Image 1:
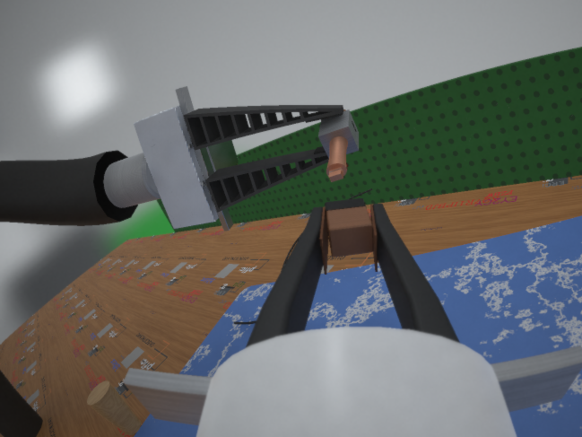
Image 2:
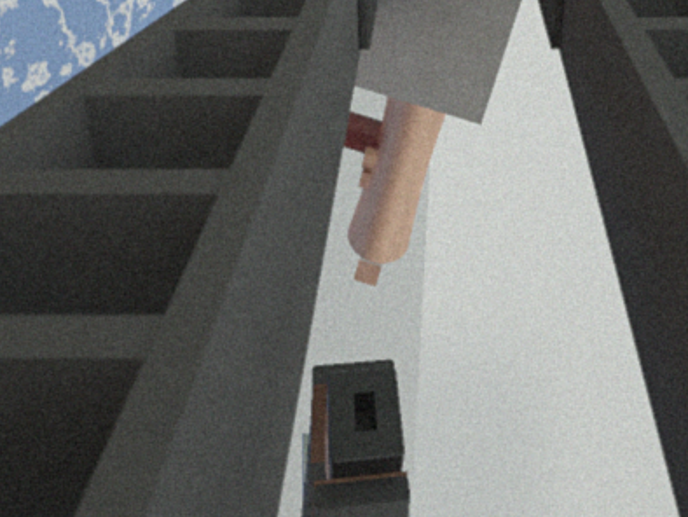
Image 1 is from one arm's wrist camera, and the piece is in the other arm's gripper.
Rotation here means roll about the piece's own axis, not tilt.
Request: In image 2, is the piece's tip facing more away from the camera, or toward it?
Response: Away
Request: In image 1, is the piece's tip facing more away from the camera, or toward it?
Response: Toward
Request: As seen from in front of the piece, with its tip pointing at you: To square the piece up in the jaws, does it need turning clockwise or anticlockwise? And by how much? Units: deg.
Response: 8° clockwise
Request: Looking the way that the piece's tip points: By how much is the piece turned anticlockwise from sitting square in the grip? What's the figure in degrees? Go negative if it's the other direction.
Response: -8
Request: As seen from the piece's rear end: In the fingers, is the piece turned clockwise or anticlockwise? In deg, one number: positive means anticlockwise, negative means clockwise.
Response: -8
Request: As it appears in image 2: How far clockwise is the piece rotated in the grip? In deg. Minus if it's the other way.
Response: 8
